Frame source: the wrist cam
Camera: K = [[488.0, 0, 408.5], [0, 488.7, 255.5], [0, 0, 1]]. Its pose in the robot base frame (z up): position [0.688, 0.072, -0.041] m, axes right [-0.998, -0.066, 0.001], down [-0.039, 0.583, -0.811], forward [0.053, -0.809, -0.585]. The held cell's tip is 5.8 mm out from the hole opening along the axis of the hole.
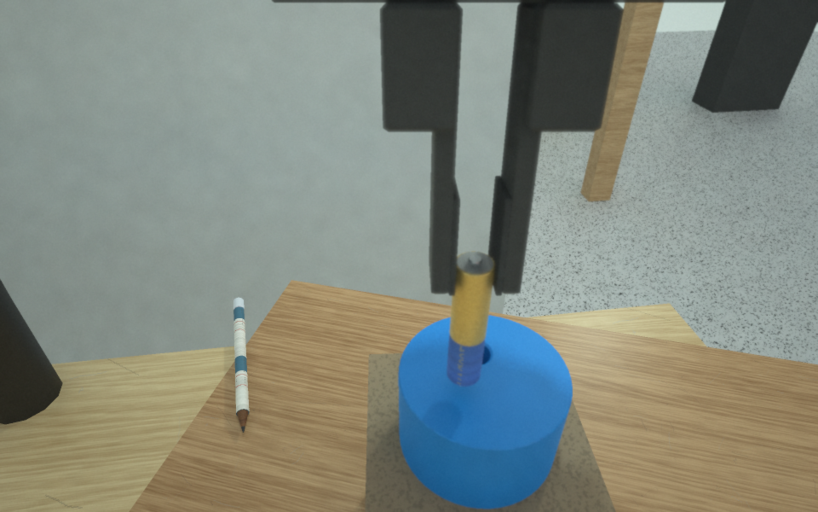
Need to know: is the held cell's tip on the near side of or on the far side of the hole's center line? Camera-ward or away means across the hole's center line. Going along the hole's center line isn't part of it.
near side
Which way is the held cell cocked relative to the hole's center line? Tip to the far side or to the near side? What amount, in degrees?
far side, 1°
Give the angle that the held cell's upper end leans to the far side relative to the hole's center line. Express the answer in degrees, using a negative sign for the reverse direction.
-1
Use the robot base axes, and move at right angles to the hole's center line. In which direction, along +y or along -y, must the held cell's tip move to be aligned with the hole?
-y
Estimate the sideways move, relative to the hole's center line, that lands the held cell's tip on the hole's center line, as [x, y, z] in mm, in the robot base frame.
[-4.7, -14.8, 0.0]
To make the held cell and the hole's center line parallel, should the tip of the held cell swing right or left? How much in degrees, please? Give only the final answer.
0°
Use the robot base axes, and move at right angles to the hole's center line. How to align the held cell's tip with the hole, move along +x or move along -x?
-x
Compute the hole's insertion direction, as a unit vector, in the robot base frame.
[0.00, 0.00, -1.00]
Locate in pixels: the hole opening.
(474, 352)
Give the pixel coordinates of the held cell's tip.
(463, 373)
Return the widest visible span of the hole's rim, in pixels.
32 px
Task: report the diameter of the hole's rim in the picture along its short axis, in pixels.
23 px
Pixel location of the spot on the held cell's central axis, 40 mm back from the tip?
(473, 274)
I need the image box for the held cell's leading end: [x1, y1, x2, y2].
[447, 361, 479, 386]
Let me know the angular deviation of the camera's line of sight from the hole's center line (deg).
44°
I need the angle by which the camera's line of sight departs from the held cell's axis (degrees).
40°
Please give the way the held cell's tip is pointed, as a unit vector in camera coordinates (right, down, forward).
[0.00, 0.80, 0.61]
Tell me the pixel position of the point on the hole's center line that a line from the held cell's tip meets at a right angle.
(476, 340)
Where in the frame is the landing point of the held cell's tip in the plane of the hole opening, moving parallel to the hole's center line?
(462, 385)
